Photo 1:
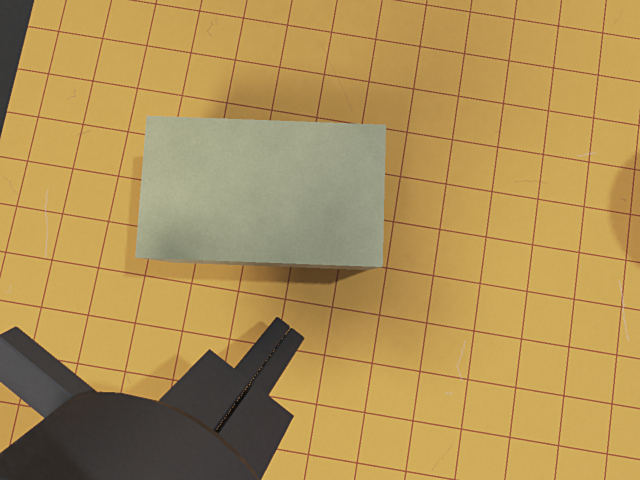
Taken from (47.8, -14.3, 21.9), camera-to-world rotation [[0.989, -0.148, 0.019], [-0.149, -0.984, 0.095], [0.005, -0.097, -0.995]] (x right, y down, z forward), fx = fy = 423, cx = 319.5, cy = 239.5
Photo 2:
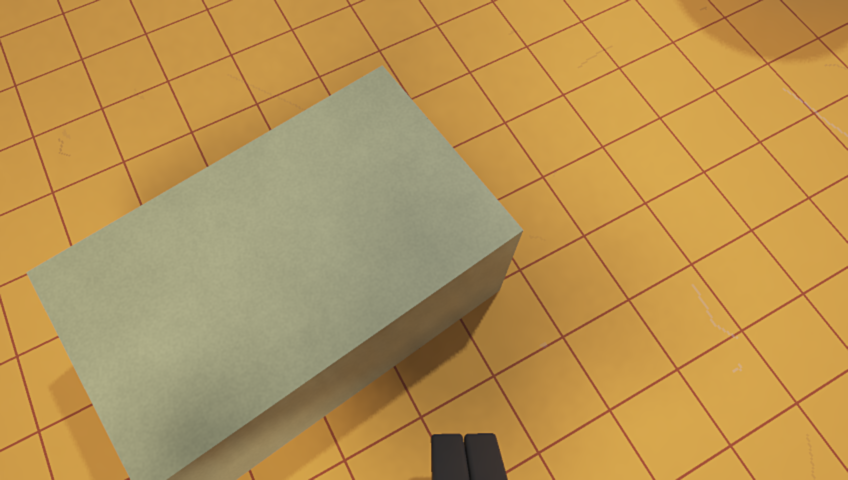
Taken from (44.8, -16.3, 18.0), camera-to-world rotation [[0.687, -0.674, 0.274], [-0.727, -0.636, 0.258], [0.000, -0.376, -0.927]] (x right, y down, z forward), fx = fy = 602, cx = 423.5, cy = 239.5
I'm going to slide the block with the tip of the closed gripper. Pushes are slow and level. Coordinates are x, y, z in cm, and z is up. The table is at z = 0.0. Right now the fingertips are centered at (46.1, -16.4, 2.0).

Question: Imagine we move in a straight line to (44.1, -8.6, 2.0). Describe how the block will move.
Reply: It slides, and turns clockwise by about 40° (seen from above).

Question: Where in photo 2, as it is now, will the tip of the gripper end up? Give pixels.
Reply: (205, 298)

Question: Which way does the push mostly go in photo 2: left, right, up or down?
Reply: left

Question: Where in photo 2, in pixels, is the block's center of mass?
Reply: (298, 282)

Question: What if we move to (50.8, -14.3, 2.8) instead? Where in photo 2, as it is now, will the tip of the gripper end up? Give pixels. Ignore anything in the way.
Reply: (522, 255)
